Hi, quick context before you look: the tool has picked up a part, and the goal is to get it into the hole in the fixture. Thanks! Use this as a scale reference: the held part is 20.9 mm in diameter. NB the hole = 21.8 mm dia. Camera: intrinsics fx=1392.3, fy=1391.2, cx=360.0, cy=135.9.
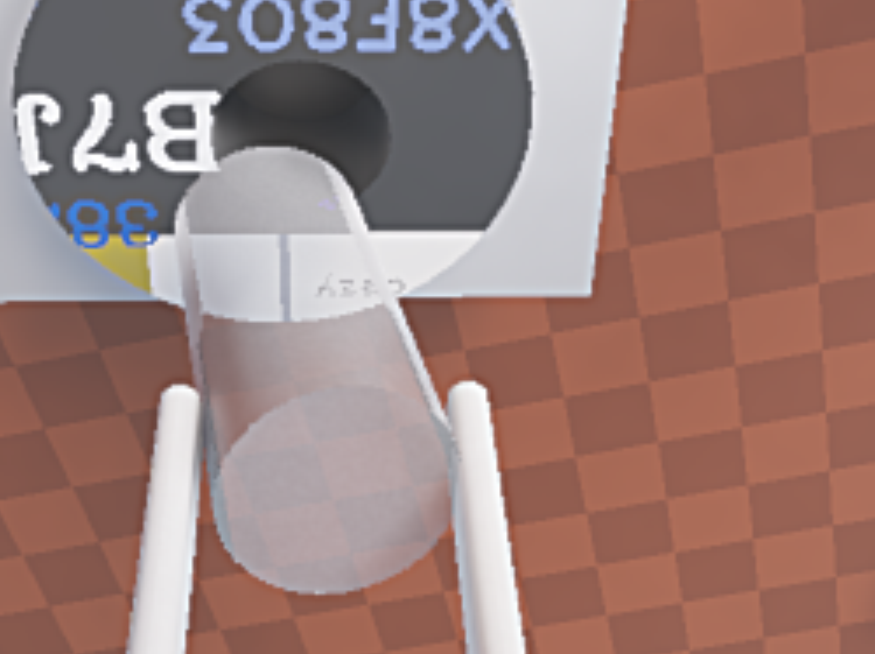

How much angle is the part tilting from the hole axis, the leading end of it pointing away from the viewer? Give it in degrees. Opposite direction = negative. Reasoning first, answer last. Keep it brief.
Leading end at (266, 226)
30 mm back along its center line: (306, 371)
If it were straight, that would be at (256, 412)
The difference has a component of 37.3 px toward the viewer
At about 7.84 px/mm, that's 37.3 / 7.84 = 4.8 mm
Its tail end leans asin(4.8 / 30) = 9° that way, so its leading end points away from the viewer
=> 9

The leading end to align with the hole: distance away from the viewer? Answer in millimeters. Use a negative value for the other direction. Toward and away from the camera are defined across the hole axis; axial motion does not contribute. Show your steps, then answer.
Leading end at (266, 226), hole at (300, 139)
Gap along the axis ≈ 12.6 mm
Pushed straight in, it lands at (269, 164)
Its miss has a component of 26.5 px away from the viewer
Scale that way ≈ 6.93 px/mm
Offset = 26.5 / 6.93 = 3.8 mm
=> -3.8

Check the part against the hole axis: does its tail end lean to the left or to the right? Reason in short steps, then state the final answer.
Leading end at (266, 226)
30 mm back along its center line: (306, 371)
If it were straight, that would be at (256, 412)
The difference has a component of 47.8 px to the right
At about 10.56 px/mm, that's 47.8 / 10.56 = 4.5 mm
Its tail end leans asin(4.5 / 30) = 9° that way, so its leading end points to the left
=> right

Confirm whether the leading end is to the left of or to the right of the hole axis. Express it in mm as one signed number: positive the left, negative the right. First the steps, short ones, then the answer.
Leading end at (266, 226), hole at (300, 139)
Gap along the axis ≈ 12.6 mm
Pushed straight in, it lands at (269, 164)
Its miss has a component of 30.4 px to the left
Scale that way ≈ 8.3 px/mm
Offset = 30.4 / 8.3 = 3.7 mm
=> 3.7

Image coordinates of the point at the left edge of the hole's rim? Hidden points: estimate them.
(209, 136)

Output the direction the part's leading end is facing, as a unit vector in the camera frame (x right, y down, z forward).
[-0.19, -0.40, 0.90]
